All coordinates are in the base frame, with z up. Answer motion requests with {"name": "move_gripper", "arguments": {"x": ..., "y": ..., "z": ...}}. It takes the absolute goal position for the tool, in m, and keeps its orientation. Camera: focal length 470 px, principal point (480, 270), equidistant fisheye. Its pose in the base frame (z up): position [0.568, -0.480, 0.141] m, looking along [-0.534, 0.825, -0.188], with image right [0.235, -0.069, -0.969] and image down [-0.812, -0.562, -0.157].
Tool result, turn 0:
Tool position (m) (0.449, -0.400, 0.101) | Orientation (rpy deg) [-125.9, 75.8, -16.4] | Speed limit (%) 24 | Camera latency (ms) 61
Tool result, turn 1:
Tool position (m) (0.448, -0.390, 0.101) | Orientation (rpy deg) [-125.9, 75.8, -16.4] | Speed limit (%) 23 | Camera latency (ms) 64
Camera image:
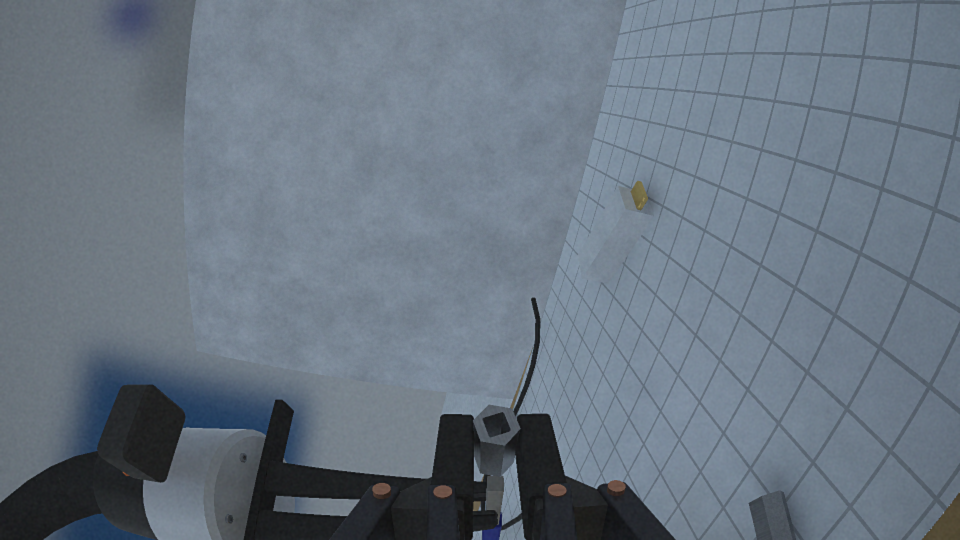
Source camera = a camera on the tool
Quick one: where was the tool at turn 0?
(0.449, -0.400, 0.101)
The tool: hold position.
{"name": "move_gripper", "arguments": {"x": 0.448, "y": -0.390, "z": 0.101}}
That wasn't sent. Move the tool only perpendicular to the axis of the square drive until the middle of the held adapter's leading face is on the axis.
{"name": "move_gripper", "arguments": {"x": 0.448, "y": -0.392, "z": 0.100}}
